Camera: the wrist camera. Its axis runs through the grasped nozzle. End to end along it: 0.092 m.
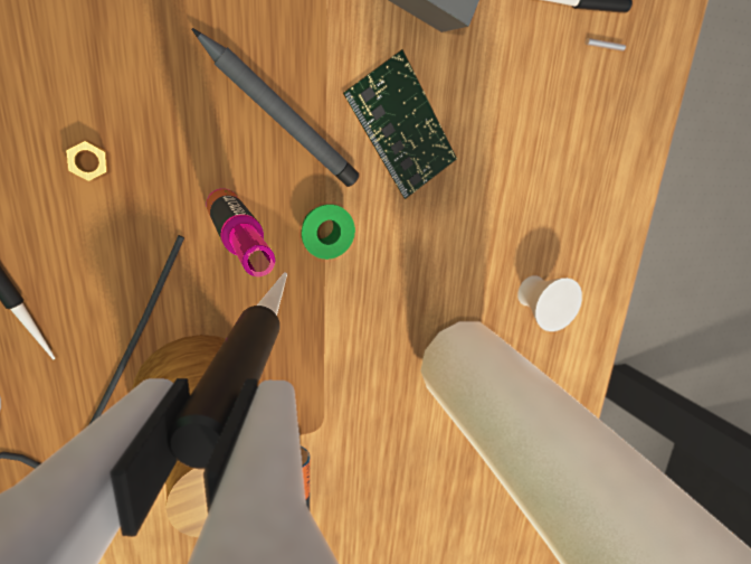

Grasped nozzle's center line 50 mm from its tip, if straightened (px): x=331, y=337
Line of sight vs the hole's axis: 20°
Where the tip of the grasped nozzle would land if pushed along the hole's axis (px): x=255, y=234
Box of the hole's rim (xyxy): [247, 250, 270, 272]
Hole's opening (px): x=259, y=261
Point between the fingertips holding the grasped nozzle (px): x=220, y=404
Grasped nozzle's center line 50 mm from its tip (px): x=252, y=337
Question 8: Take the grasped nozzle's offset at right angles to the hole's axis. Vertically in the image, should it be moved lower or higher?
Lower
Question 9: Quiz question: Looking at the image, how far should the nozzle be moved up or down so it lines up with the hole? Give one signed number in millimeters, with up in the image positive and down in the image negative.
-12.0 mm
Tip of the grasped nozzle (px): x=285, y=274
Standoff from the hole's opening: 54.9 mm
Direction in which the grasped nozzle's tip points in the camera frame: [0.01, -0.33, 0.94]
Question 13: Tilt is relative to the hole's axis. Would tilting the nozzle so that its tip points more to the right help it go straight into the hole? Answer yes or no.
no
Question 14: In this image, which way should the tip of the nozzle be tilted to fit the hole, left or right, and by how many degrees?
Left, 22 degrees
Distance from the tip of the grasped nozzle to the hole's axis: 12.0 mm
